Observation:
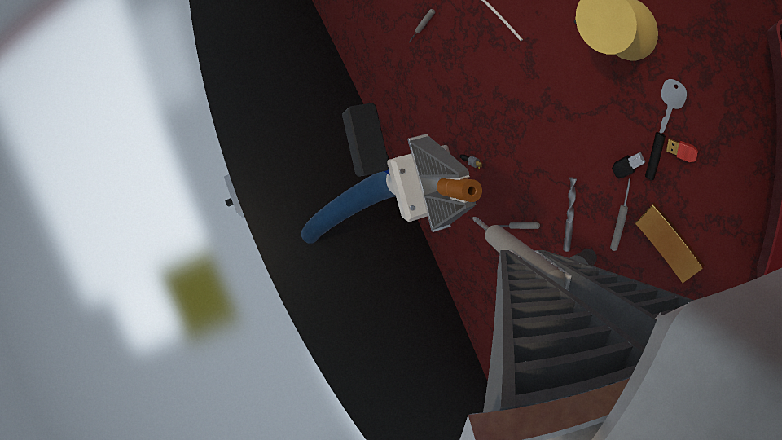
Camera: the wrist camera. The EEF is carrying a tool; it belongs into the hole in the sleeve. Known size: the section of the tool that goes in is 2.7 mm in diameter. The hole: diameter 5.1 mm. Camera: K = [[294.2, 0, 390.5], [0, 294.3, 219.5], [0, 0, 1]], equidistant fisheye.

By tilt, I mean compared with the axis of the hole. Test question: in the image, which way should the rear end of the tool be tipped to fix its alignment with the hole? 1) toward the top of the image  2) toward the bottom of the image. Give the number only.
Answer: 1
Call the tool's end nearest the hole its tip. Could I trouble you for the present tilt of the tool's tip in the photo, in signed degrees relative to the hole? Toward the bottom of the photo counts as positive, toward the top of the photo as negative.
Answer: -6°
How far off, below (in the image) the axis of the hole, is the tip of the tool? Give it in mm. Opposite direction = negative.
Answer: +15.2
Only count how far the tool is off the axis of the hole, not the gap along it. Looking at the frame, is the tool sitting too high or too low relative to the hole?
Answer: Too low
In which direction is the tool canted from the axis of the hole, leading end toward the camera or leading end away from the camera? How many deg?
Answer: Away, 8°
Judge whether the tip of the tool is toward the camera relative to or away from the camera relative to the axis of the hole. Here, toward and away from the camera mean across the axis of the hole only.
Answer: Away
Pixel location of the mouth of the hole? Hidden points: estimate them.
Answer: [472, 190]
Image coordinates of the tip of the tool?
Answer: [473, 217]
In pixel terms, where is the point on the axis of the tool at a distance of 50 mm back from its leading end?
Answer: [504, 242]
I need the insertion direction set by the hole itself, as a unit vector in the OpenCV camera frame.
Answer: [-0.18, -0.16, 0.97]
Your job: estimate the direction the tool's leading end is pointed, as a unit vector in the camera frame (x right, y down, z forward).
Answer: [-0.02, -0.23, 0.97]
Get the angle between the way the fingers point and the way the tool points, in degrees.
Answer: 0°
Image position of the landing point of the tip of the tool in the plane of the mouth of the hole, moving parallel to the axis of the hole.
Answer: [471, 216]
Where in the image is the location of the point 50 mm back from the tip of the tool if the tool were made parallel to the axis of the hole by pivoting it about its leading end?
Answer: [520, 234]
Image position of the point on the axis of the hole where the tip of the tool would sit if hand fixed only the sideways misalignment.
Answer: [473, 191]
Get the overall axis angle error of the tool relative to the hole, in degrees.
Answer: 10°
